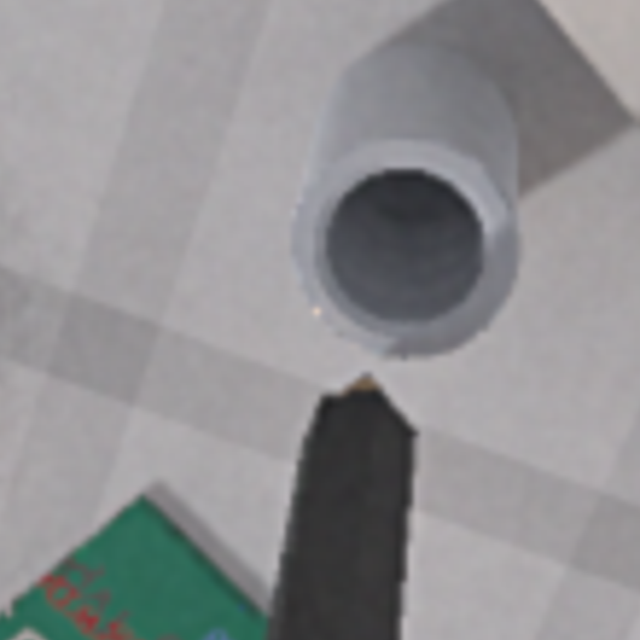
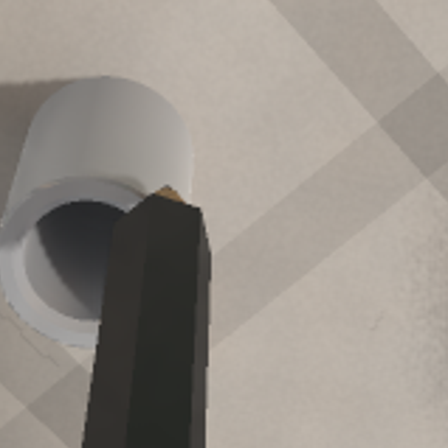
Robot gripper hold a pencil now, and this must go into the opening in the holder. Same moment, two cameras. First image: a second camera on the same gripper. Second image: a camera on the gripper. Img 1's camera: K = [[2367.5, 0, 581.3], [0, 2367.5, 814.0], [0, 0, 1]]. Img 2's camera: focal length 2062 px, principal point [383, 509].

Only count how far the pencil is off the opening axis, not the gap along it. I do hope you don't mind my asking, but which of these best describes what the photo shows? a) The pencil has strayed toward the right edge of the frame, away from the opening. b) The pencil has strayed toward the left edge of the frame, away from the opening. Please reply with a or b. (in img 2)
a

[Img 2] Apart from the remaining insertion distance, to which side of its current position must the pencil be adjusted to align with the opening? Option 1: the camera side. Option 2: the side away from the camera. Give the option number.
2
